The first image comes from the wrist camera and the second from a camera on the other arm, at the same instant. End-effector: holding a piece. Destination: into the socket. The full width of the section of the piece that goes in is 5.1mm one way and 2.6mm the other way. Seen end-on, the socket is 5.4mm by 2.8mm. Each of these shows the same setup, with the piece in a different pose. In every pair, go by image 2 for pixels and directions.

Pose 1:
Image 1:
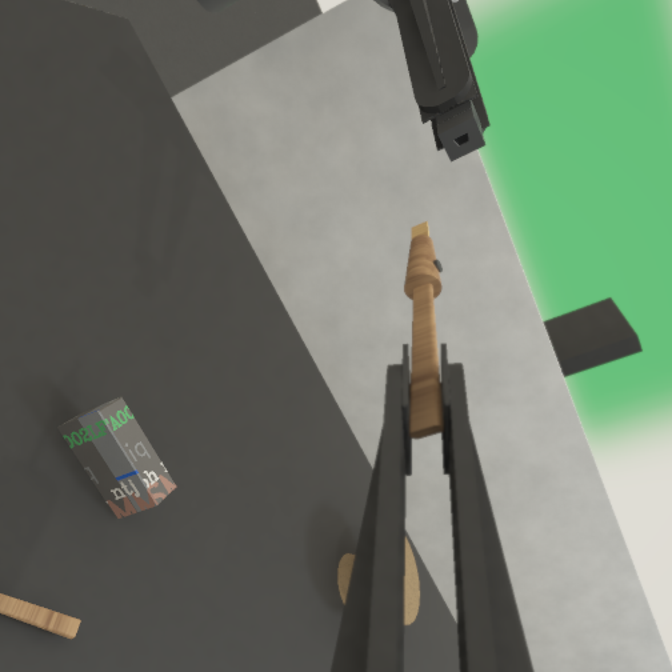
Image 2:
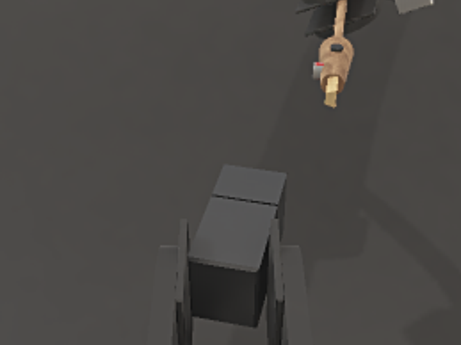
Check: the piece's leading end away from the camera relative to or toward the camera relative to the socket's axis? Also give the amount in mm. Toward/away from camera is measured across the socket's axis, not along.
away, 12.7 mm
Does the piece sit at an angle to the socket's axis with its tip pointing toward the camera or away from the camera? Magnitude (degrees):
toward, 3°
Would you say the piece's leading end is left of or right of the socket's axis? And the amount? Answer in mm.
right, 9.5 mm
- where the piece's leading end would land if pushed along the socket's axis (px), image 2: (289,260)

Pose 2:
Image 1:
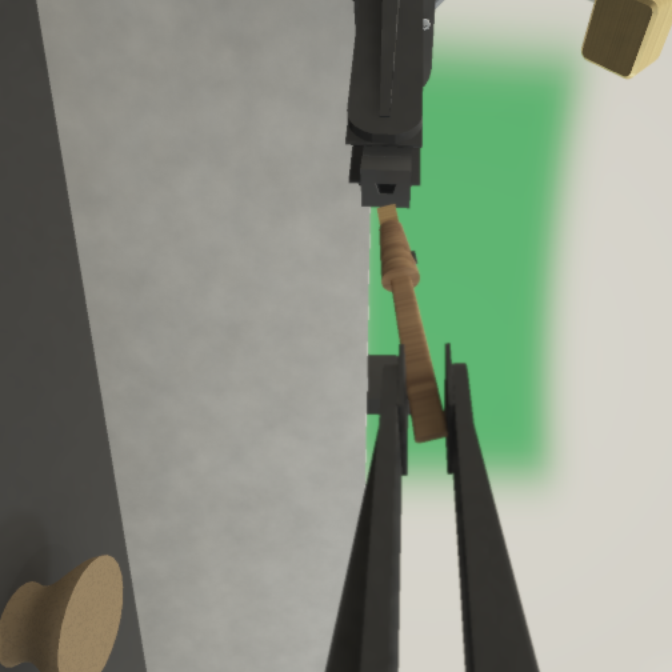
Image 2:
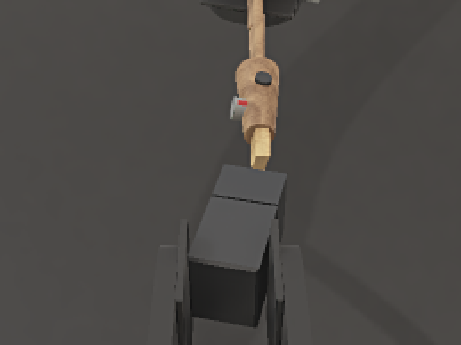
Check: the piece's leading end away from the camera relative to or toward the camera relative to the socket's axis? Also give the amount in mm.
toward, 0.4 mm
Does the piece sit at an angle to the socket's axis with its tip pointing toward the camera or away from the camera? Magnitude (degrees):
away, 7°
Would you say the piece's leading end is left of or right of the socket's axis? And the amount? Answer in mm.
left, 1.1 mm
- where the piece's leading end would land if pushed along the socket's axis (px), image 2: (249,195)

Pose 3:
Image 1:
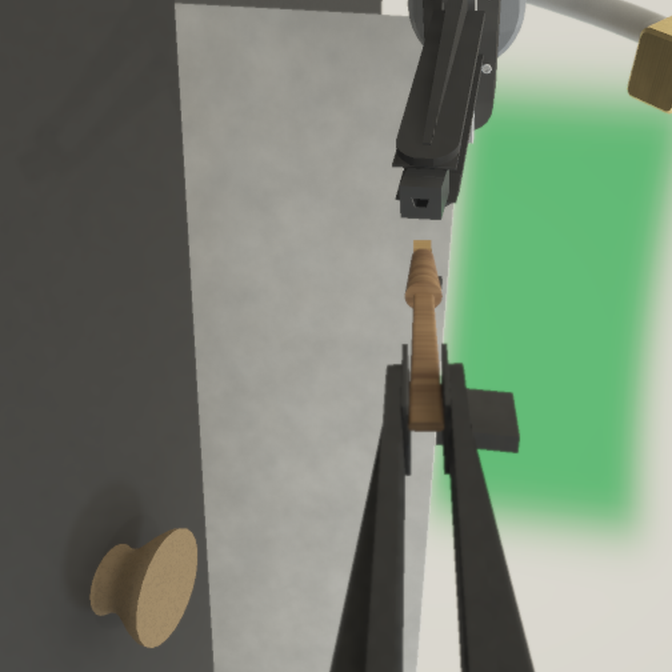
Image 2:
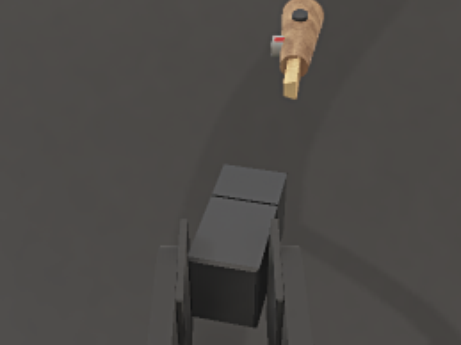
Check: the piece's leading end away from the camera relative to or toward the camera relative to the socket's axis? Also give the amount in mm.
toward, 5.2 mm
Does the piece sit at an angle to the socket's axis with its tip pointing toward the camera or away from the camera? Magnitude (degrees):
away, 8°
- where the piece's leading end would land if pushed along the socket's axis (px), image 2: (260,177)

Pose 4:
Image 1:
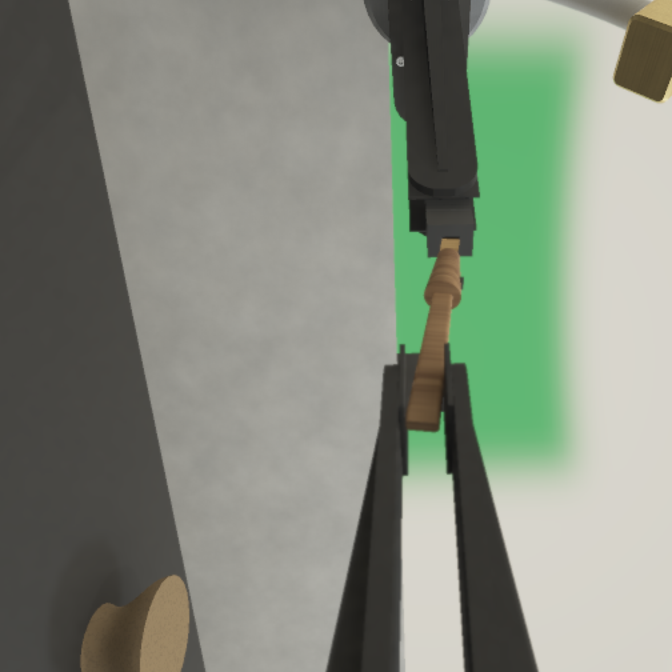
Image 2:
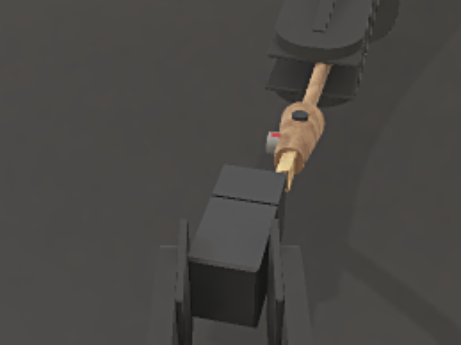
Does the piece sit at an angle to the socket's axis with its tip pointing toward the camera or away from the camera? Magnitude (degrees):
toward, 8°
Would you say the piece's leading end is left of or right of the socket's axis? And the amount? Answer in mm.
right, 3.8 mm
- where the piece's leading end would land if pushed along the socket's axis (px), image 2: (275,203)

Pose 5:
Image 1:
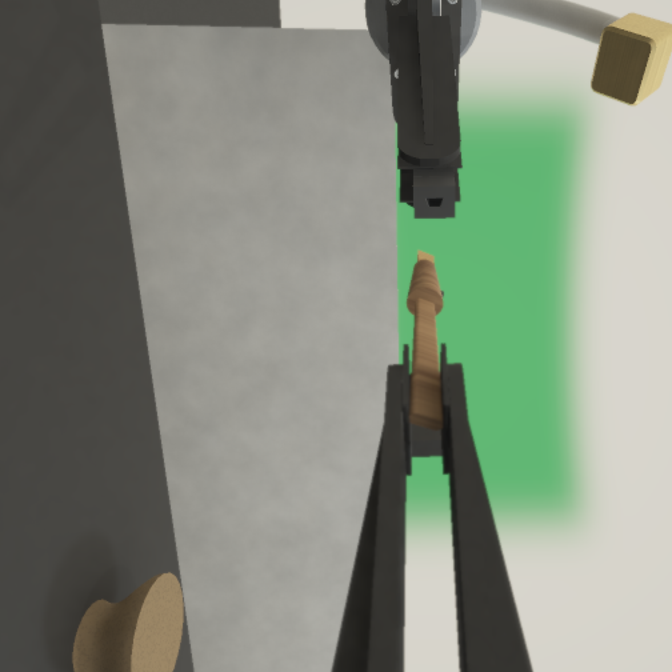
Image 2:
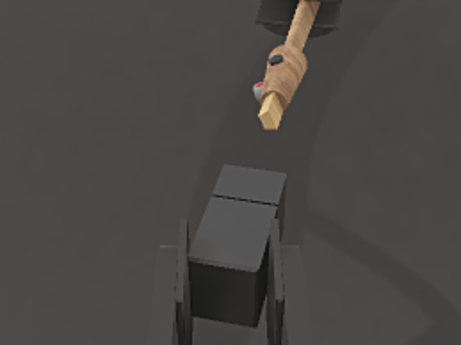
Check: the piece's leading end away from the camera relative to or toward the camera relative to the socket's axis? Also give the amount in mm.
away, 4.5 mm
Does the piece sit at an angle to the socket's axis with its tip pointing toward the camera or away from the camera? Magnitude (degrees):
0°
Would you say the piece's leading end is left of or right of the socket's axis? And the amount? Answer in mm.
left, 2.6 mm
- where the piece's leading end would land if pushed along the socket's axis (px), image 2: (234,211)

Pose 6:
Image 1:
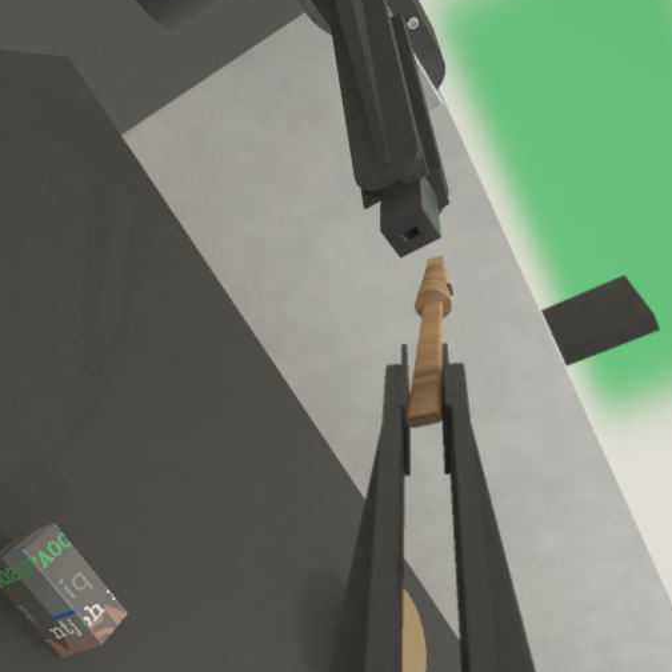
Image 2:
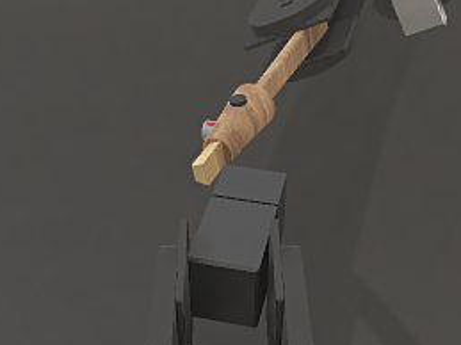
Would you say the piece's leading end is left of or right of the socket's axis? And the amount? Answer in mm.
left, 10.9 mm
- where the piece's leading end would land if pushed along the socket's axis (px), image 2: (197,180)
